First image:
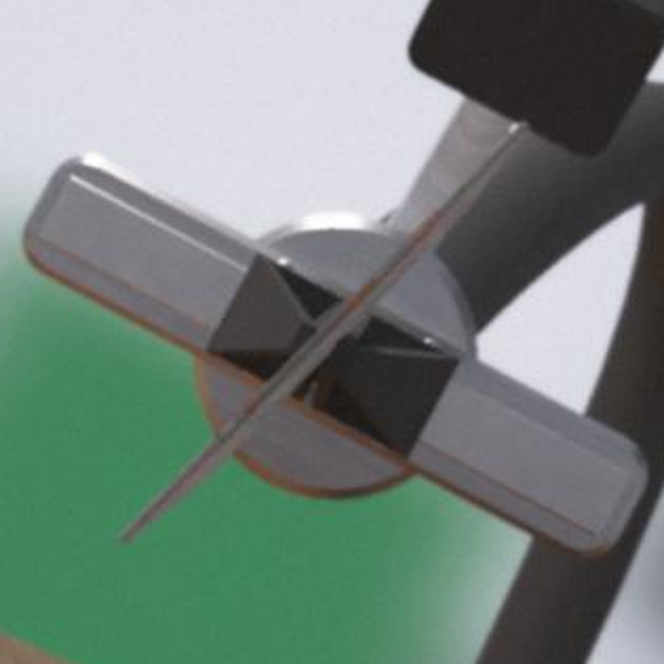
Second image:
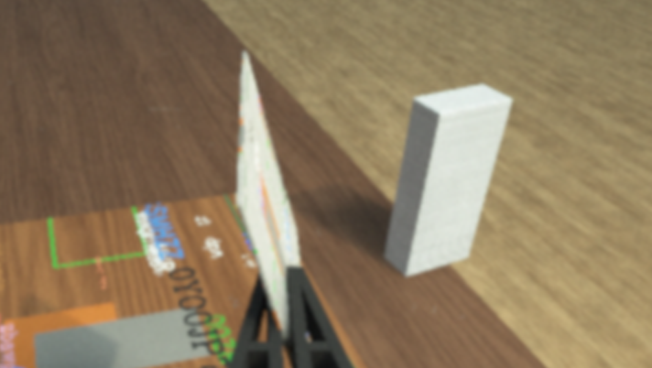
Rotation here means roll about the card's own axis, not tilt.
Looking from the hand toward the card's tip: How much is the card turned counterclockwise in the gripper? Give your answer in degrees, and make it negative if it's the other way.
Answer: 16
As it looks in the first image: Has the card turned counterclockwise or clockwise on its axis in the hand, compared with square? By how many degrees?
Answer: 16 deg clockwise
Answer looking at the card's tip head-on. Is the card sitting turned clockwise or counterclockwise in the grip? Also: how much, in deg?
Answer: 16 deg clockwise
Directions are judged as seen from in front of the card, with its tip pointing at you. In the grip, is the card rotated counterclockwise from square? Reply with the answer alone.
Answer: no
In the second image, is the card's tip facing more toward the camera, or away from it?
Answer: away
